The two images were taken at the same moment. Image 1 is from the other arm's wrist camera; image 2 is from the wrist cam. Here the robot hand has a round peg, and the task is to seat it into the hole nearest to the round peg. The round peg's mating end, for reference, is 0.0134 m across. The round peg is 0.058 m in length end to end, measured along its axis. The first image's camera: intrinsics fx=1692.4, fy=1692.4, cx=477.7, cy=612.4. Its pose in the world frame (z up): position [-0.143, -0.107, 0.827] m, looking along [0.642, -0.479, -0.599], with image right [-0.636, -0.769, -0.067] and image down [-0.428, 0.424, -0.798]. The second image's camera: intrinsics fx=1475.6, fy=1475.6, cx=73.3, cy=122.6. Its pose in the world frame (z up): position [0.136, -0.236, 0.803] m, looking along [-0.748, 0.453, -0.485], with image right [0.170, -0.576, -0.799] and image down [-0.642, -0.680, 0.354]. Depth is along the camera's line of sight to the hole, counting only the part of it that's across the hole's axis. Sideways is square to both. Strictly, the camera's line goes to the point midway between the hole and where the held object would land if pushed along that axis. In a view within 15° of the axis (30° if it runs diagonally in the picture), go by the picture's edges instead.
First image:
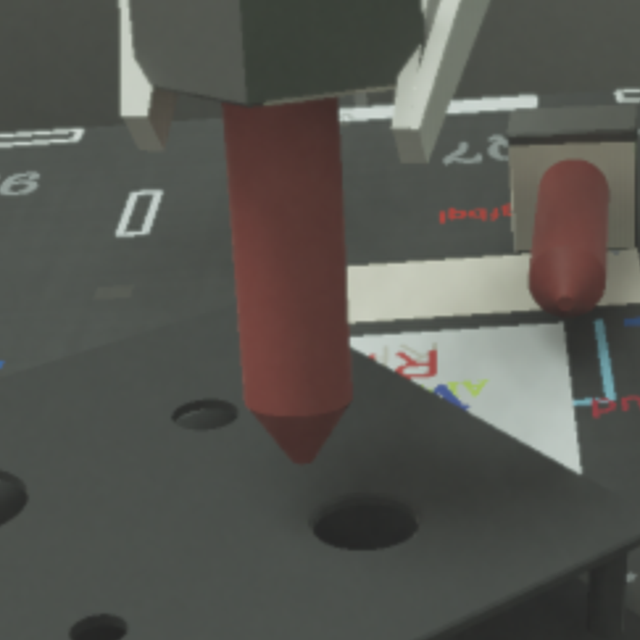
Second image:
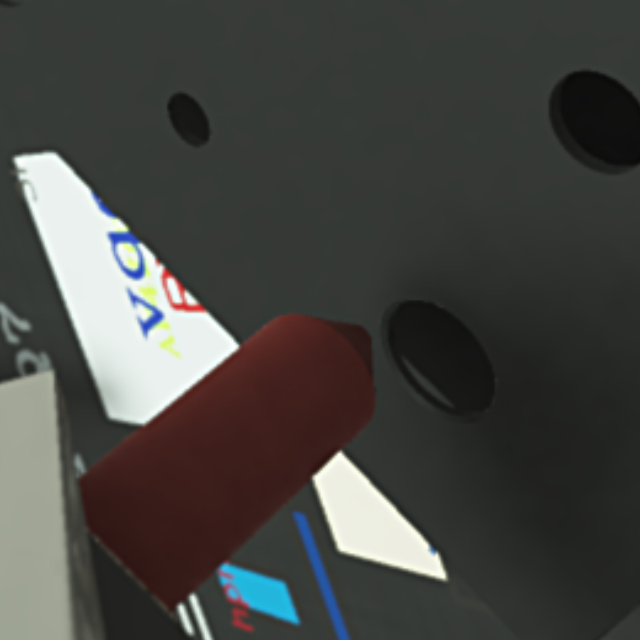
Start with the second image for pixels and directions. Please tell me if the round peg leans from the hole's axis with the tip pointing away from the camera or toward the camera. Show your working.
If it were straight, the round peg would be seen about 54° from end-on
It's seen about 46° from end-on
Its rear end leans 54 - 46 = 8° toward the camera, so its tip points away from the camera
So: Away
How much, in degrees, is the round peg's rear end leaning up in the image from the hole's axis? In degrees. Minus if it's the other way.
-4
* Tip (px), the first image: [302, 460]
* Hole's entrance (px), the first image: [365, 520]
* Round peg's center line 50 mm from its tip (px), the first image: [276, 44]
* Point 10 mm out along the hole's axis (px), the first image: [362, 451]
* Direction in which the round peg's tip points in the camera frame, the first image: [0.01, 0.91, 0.42]
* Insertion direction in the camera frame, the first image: [0.01, 0.83, 0.56]
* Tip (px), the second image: [359, 336]
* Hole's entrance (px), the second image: [436, 361]
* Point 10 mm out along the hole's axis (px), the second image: [374, 409]
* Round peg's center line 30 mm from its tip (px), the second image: [174, 500]
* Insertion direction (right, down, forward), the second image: [0.75, -0.41, 0.52]
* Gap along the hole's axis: 8.6 mm
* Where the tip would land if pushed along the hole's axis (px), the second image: [414, 296]
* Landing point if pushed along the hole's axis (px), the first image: [307, 519]
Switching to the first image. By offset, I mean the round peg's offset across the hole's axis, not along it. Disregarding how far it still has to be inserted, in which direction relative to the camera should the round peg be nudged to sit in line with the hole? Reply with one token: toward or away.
toward
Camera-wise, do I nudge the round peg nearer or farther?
nearer
